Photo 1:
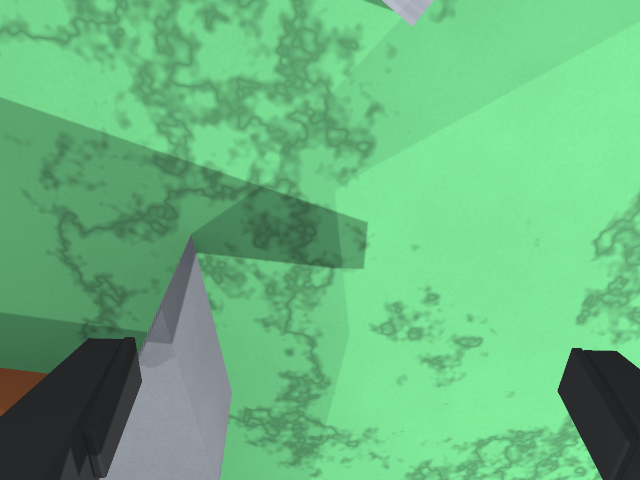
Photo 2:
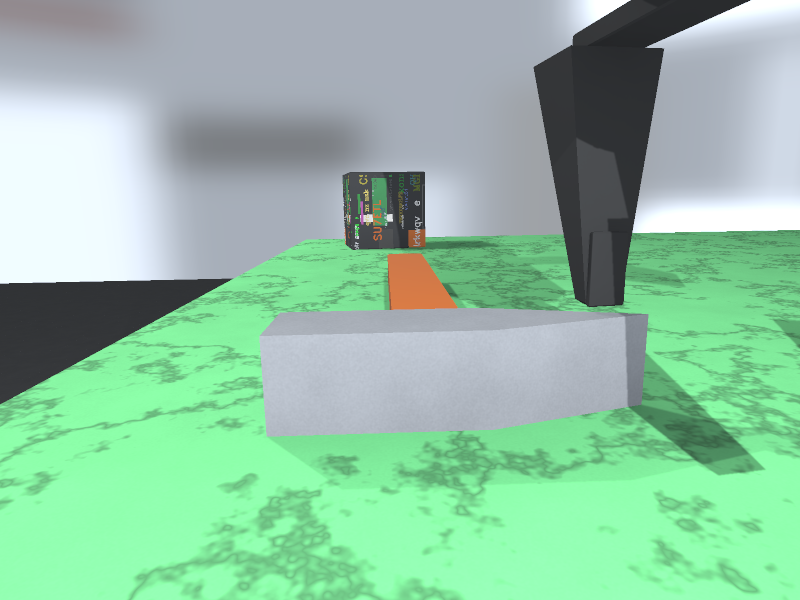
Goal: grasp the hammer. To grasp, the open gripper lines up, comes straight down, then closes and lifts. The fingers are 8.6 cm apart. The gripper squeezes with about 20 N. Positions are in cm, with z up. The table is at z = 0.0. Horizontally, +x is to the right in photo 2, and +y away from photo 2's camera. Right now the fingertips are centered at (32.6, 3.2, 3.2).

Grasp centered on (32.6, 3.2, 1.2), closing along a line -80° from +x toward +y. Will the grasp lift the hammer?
No.
